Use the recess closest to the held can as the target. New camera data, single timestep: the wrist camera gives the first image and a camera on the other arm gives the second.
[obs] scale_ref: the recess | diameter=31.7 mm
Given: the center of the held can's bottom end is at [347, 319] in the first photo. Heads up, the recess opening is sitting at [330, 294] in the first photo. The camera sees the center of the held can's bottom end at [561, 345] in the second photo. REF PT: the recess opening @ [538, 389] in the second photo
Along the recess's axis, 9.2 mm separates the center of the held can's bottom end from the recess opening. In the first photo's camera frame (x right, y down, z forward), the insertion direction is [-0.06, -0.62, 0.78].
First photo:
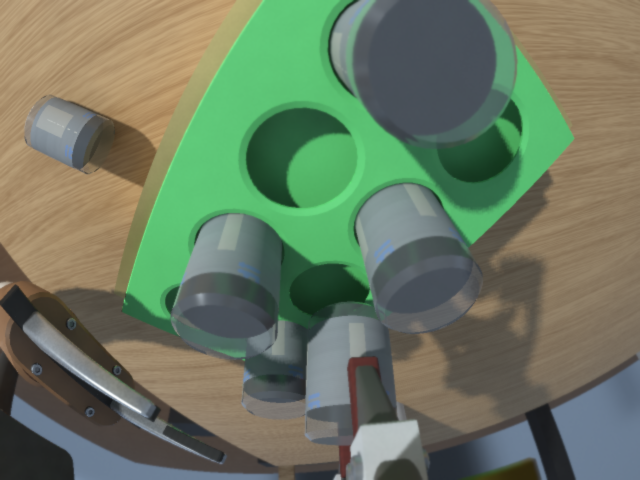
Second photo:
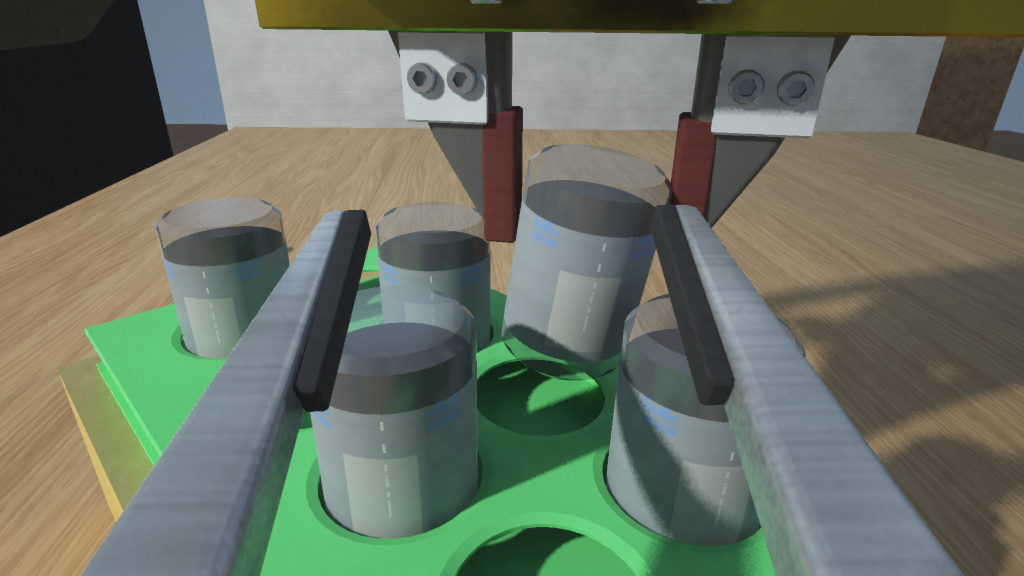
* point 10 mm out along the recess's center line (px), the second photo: [540, 354]
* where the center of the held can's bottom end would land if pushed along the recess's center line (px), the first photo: [345, 301]

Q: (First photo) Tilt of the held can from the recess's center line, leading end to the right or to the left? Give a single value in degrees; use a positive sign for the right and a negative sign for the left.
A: 5

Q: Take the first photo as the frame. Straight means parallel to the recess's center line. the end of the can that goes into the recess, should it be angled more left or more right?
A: left
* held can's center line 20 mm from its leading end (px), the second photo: [577, 273]
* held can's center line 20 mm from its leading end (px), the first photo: [349, 369]

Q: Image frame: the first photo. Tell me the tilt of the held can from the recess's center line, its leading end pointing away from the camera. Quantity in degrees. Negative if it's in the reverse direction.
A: -7

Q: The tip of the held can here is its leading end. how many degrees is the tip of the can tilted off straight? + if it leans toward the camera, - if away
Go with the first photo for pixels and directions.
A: +7°
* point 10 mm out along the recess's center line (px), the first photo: [332, 315]
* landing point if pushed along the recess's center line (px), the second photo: [559, 377]

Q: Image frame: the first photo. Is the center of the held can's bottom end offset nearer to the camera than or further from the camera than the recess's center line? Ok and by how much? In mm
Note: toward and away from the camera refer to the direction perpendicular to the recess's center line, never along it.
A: 5.1 mm further

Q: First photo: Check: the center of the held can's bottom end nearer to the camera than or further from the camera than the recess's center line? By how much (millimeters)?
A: 5.1 mm further
